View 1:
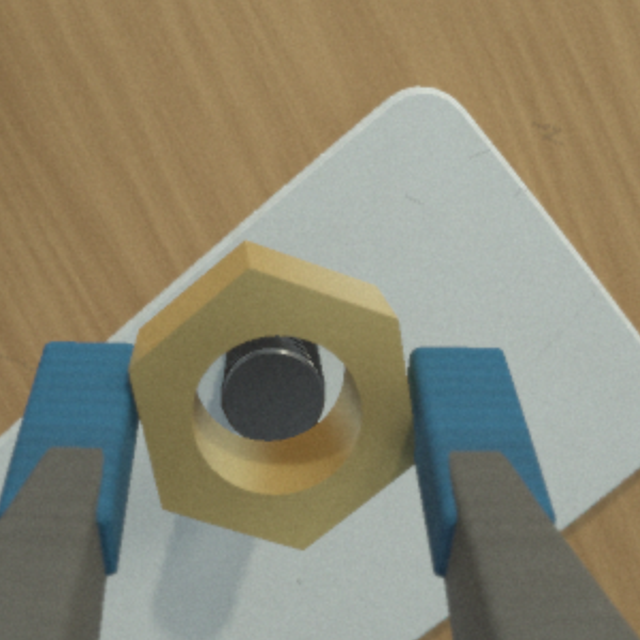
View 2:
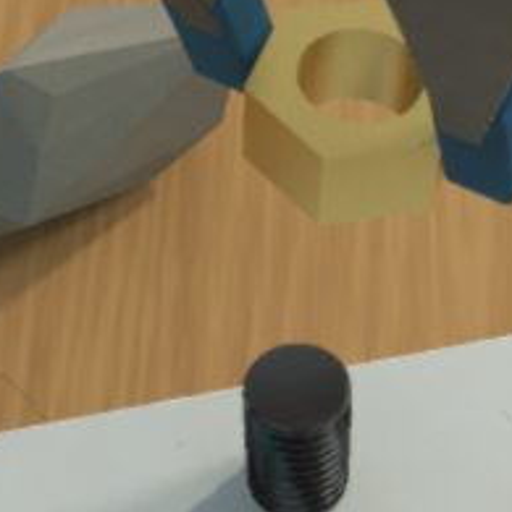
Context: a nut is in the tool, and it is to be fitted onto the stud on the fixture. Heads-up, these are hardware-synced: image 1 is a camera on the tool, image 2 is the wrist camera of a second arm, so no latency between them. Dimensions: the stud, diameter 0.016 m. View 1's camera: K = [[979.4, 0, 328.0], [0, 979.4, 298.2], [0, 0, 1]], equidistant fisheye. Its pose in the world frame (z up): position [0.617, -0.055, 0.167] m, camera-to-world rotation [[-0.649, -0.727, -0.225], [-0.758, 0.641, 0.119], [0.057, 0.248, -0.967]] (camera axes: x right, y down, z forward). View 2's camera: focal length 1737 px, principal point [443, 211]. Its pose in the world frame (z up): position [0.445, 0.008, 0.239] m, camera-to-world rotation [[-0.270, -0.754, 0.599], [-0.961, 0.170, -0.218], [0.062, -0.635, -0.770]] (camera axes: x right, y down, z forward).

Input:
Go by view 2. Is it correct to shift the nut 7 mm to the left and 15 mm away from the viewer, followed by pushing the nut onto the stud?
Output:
Not yet. That move goes the wrong way. Tilt the nut's tail end 3 deg to the left, pivoting on its leading end. Shift the nut 7 mm to the left and 15 mm toward the viewer. Then guide it straight on.
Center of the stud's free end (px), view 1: [273, 399]
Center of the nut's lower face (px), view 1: [269, 371]
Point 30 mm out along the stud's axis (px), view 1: [274, 486]
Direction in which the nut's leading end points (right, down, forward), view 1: [-0.11, -0.25, 0.96]
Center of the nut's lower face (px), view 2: [353, 144]
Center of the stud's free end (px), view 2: [297, 385]
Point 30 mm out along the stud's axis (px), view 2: [296, 256]
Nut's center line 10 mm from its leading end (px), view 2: [358, 94]
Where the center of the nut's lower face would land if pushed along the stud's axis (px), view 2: [347, 302]
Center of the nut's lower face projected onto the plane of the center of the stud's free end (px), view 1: [269, 292]
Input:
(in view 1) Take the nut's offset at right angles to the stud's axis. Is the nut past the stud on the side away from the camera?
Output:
No
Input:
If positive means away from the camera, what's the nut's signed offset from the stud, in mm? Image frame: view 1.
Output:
-16 mm
